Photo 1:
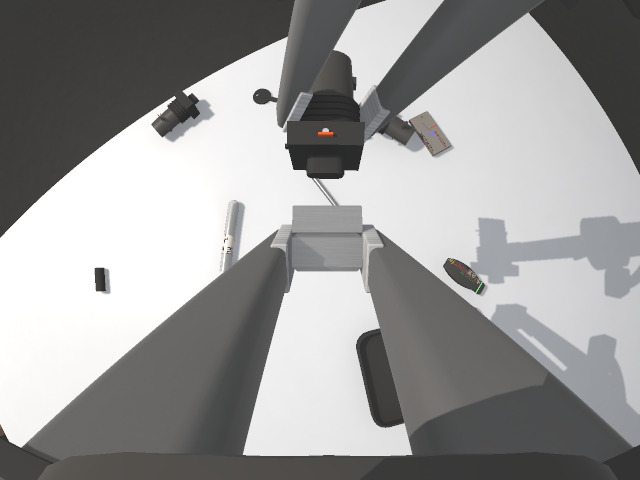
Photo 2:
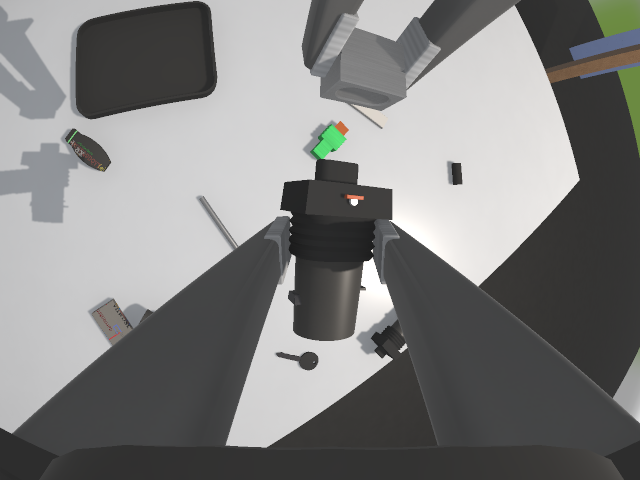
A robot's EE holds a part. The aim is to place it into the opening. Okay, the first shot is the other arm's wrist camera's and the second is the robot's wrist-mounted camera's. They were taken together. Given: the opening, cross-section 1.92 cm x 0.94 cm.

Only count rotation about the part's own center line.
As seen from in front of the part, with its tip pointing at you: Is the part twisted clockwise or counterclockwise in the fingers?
counterclockwise

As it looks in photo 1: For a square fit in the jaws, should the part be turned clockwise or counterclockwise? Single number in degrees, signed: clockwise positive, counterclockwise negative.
24.7

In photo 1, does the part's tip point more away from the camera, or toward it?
toward
